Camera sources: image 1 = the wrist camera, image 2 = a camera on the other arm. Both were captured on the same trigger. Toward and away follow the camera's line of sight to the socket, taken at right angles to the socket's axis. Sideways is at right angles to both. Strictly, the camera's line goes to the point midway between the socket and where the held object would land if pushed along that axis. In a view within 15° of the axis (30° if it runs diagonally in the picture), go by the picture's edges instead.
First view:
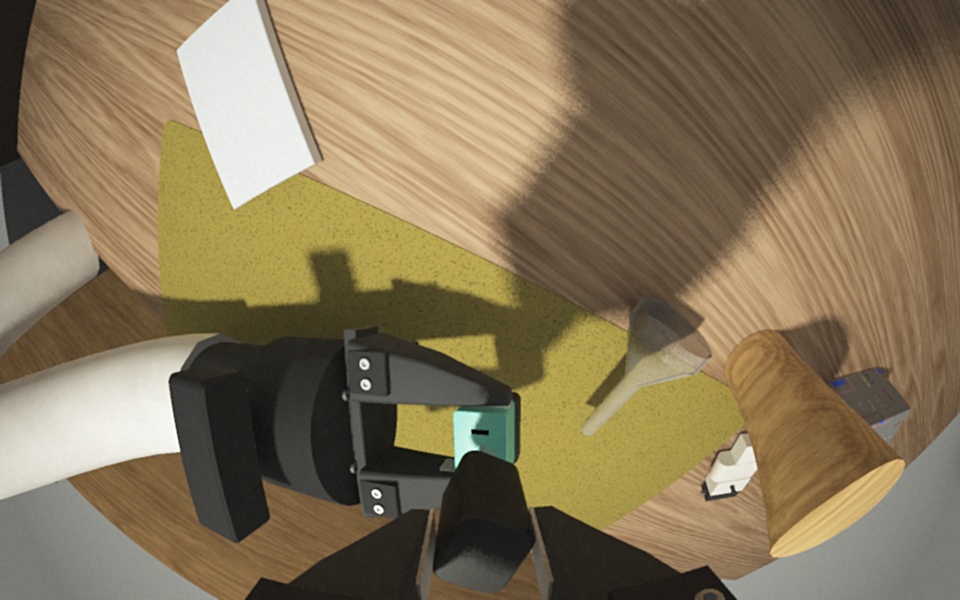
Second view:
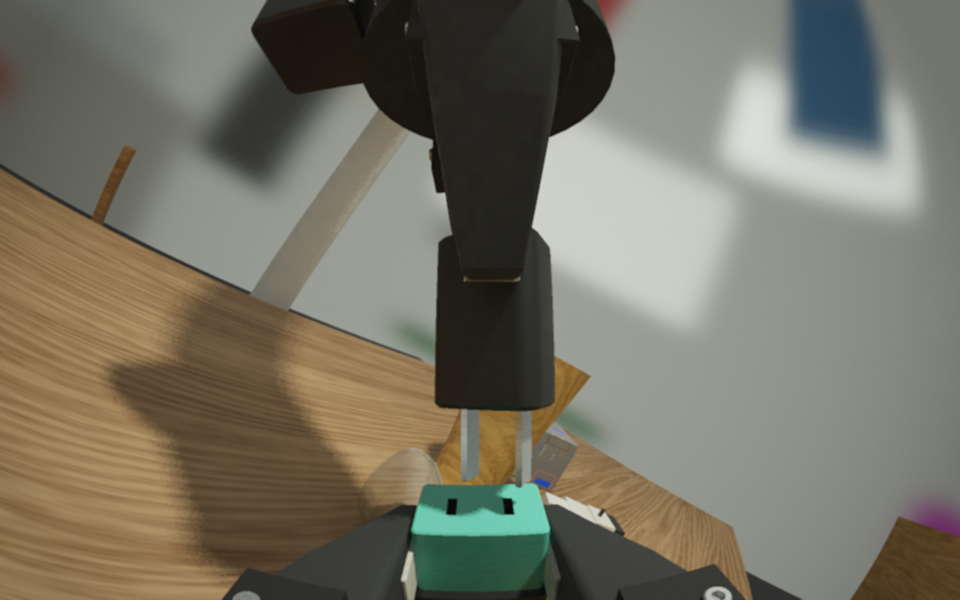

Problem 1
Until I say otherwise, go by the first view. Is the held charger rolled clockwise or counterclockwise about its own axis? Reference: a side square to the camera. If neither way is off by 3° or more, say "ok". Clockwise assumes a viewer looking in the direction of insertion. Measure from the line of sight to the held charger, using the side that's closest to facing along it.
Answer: Clockwise

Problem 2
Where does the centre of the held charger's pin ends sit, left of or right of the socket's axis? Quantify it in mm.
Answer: 2.7 mm right

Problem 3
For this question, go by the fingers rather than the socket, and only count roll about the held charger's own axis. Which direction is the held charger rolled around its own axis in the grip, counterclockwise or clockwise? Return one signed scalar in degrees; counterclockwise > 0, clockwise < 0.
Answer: -25

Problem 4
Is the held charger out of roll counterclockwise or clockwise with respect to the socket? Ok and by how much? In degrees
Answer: 25° clockwise

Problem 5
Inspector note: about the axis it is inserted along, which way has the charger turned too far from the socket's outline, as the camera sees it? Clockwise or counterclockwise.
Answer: clockwise

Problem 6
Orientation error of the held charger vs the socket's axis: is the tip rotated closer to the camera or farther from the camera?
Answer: Farther

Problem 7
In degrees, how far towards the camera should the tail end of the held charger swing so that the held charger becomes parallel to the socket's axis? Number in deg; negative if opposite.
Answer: -7

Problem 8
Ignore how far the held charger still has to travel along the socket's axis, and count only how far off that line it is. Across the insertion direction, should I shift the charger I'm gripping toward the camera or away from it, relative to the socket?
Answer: I should shift it toward the camera.

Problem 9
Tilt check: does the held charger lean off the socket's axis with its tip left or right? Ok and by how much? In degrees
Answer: 13° left

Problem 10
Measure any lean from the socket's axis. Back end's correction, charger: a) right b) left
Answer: b
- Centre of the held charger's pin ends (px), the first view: [479, 462]
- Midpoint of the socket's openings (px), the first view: [480, 447]
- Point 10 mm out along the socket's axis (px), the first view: [473, 458]
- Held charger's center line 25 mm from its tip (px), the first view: [480, 497]
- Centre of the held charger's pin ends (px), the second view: [496, 481]
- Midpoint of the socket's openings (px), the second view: [480, 506]
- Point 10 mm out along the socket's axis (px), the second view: [480, 469]
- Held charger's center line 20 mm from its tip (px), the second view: [496, 394]
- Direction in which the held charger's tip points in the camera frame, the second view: [0.00, 0.98, -0.21]
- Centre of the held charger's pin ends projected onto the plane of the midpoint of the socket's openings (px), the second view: [495, 503]
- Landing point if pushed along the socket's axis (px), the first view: [483, 455]
